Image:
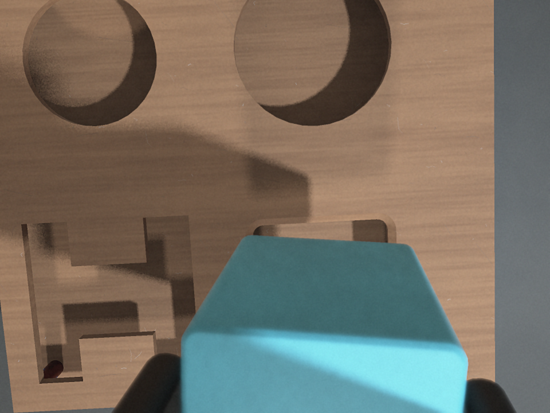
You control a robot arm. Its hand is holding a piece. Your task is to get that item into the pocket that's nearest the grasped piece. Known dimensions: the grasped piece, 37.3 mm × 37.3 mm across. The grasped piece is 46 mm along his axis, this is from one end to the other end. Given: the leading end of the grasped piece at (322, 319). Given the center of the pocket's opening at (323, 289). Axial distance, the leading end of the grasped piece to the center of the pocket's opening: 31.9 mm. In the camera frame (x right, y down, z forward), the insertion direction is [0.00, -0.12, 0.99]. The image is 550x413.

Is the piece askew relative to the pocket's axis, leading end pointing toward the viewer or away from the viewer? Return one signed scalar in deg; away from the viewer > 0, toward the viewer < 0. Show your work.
Leading end at (322, 319)
30 mm back along its center line: (318, 396)
If it were straight, that would be at (339, 381)
The difference has a component of 10.0 px away from the viewer
At about 5.78 px/mm, that's 10.0 / 5.78 = 1.7 mm
Its rear end leans asin(1.7 / 30) = 3° that way, so its leading end points toward the viewer
Answer: -3
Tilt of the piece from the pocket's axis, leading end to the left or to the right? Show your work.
Leading end at (322, 319)
30 mm back along its center line: (318, 396)
If it were straight, that would be at (339, 381)
The difference has a component of 24.8 px to the left
At about 6.07 px/mm, that's 24.8 / 6.07 = 4.1 mm
Its rear end leans asin(4.1 / 30) = 8° that way, so its leading end points to the right
Answer: Right
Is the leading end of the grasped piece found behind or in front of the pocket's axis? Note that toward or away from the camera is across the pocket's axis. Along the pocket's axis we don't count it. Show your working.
Leading end at (322, 319), pocket at (323, 289)
Gap along the axis ≈ 31.9 mm
Pushed straight in, it lands at (311, 281)
Its miss has a component of 11.0 px toward the viewer
Scale that way ≈ 3.46 px/mm
Offset = 11.0 / 3.46 = 3.2 mm
Answer: In front
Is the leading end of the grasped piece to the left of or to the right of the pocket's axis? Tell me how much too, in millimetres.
Left, 2.4 mm
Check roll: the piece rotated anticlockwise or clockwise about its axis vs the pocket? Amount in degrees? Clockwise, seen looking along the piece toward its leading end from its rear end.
Clockwise, 5°
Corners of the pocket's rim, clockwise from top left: (251, 226), (388, 219), (392, 350), (259, 358)
